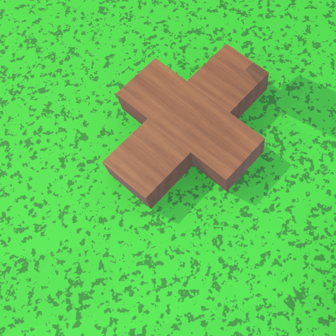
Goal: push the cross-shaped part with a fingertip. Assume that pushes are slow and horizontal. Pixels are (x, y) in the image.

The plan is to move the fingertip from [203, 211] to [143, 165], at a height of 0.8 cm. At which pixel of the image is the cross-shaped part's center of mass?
[190, 122]

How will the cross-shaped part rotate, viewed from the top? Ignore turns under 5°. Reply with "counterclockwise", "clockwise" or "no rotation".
clockwise
